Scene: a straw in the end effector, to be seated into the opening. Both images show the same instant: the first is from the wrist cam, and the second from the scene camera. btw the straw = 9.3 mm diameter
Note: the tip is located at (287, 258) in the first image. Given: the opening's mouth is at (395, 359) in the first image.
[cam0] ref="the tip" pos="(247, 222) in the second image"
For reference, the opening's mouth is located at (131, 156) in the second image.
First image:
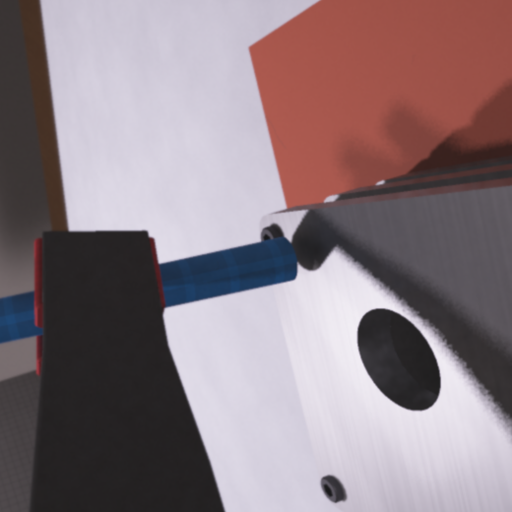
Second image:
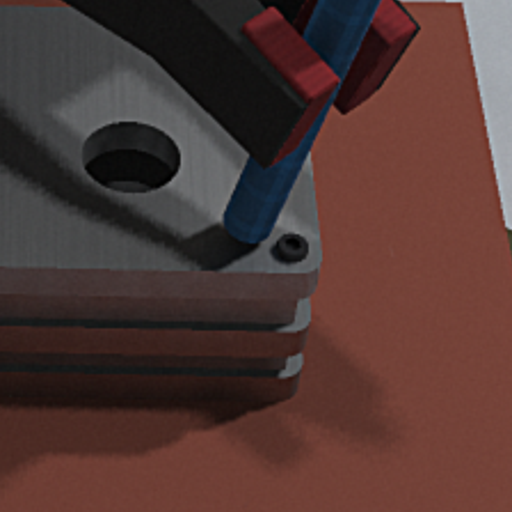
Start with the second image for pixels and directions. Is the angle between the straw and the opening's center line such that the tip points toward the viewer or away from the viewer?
Away

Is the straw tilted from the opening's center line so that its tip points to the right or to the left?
Left

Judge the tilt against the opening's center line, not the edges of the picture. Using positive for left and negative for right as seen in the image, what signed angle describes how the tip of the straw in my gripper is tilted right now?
11°

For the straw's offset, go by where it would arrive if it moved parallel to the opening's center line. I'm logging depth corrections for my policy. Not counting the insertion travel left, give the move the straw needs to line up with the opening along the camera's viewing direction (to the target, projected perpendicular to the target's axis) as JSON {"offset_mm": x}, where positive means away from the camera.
{"offset_mm": 16.3}

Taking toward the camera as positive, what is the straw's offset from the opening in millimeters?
16.3 mm

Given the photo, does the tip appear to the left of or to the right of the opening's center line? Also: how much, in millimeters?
Right, 22.9 mm

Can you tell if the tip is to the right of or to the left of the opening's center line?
Right
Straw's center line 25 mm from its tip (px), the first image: (169, 284)
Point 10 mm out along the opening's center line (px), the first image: (346, 376)
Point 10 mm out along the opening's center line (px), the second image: (134, 119)
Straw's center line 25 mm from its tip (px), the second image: (288, 133)
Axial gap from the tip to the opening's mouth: 3.1 mm
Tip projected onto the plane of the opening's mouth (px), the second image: (245, 234)
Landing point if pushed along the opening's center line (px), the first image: (300, 254)
